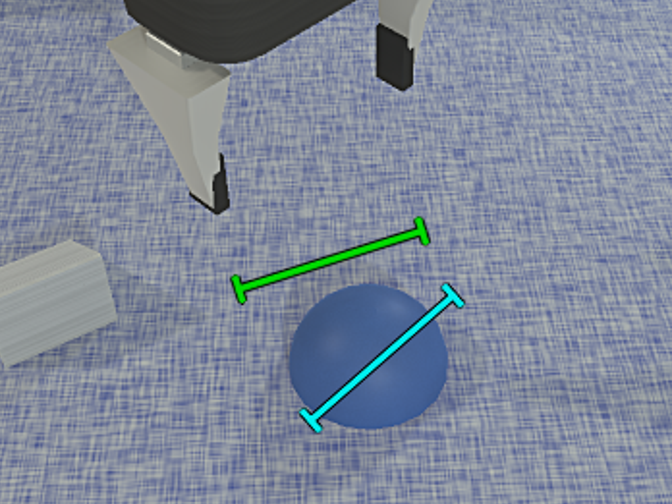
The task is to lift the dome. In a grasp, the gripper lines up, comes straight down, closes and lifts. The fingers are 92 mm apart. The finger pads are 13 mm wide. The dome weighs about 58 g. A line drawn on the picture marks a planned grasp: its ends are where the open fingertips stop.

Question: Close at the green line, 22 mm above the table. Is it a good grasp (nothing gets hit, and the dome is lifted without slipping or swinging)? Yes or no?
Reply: No
